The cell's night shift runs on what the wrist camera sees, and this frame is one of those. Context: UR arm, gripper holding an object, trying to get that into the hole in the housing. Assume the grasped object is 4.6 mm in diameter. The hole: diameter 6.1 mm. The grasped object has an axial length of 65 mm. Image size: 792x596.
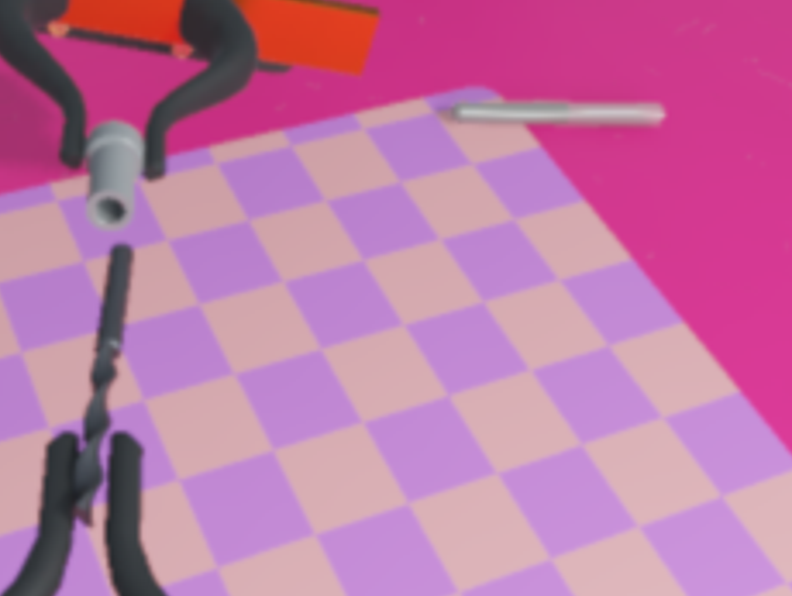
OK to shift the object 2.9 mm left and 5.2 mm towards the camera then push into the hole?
Not yet. That move goes the wrong way. Swing the object's tail end 3° right and 4° away from the camera, pivoting on its leading end. Move the object 2.9 mm left and 5.2 mm away from the camera. Then slide it straight in.

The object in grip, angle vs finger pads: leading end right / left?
Right

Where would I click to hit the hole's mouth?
(109, 211)

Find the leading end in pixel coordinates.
(122, 251)

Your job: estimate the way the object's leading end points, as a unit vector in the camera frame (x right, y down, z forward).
[0.02, -0.67, 0.74]

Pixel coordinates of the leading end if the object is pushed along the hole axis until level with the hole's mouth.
(125, 190)
